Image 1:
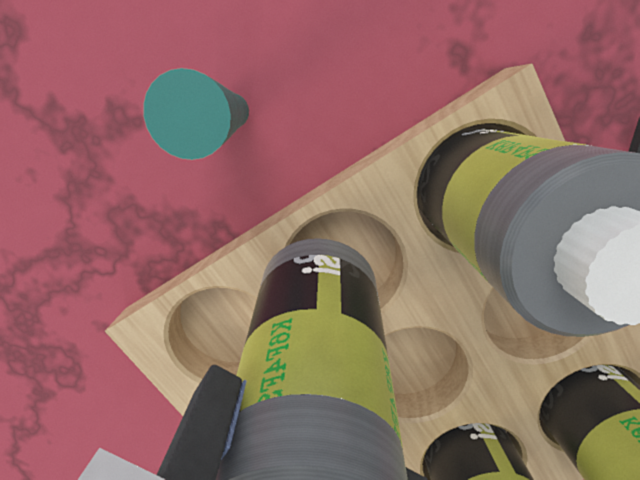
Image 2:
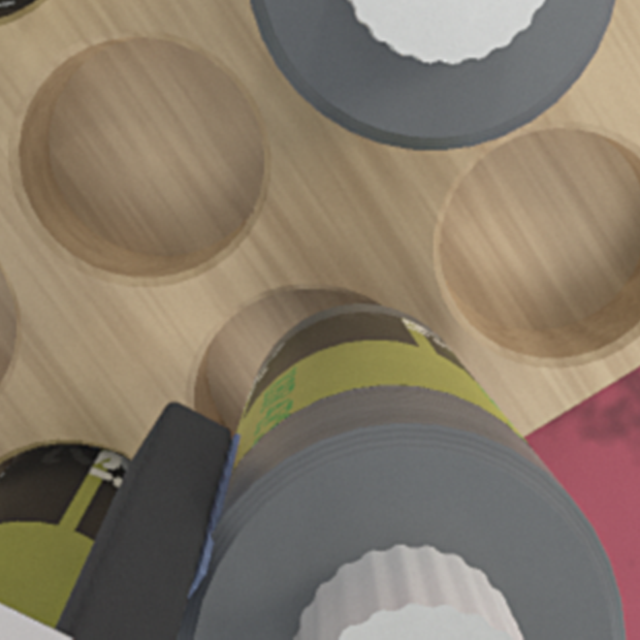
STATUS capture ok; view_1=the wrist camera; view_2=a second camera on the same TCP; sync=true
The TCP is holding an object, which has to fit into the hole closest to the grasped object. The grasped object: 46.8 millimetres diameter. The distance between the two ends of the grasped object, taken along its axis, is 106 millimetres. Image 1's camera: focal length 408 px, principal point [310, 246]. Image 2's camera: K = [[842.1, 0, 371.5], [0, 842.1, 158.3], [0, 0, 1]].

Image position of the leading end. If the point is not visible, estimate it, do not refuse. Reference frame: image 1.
[318, 285]

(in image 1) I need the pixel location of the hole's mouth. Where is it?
[343, 270]

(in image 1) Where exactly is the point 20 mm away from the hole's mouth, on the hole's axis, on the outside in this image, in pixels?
[347, 290]

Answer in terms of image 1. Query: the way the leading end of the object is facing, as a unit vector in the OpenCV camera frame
[0.05, -0.50, 0.86]

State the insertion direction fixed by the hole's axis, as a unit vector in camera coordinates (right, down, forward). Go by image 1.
[0.01, -0.33, 0.94]

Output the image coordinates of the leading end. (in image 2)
[359, 413]

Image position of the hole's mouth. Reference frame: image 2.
[310, 403]

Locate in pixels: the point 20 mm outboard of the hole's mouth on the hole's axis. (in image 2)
[305, 447]

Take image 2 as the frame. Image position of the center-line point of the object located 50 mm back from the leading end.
[375, 500]

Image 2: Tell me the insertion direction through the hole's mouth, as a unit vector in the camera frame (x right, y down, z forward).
[-0.03, -0.15, 0.99]

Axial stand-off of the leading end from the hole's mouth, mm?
10.3 mm

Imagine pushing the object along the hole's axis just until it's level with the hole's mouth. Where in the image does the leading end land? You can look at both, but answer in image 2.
[358, 392]

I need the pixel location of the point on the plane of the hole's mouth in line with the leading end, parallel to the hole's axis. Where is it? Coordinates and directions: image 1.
[318, 275]

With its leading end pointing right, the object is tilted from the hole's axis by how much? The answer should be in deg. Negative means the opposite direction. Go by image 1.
3

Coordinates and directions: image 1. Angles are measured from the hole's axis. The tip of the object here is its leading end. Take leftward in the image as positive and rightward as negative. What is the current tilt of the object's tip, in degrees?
-3°

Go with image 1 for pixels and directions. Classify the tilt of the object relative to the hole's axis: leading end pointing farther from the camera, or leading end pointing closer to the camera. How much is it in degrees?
Closer, 10°

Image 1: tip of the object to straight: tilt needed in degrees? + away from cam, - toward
+10°

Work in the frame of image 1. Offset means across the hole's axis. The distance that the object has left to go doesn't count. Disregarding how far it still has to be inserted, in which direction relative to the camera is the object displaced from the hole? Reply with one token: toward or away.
away

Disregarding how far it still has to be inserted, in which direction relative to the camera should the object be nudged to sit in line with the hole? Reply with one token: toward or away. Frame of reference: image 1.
toward

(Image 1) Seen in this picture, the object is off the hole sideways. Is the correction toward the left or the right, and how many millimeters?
Toward the right, 11.2 mm

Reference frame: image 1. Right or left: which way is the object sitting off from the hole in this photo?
left

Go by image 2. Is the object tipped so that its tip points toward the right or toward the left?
Its tip points toward the left.

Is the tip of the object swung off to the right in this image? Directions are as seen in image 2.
No.

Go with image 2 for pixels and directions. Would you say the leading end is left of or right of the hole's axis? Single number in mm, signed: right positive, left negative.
10.8

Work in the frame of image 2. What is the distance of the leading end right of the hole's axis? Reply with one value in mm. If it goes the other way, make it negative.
10.8
